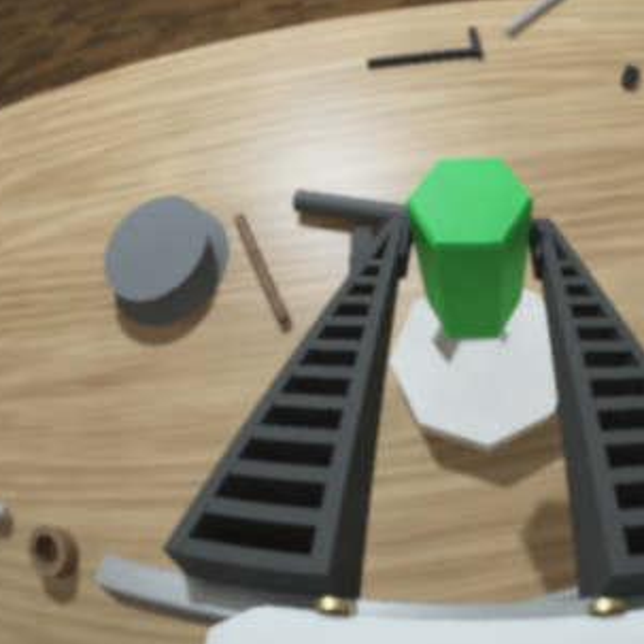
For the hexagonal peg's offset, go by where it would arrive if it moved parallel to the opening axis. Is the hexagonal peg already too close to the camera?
Yes

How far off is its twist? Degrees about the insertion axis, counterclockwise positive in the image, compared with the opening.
-4.5
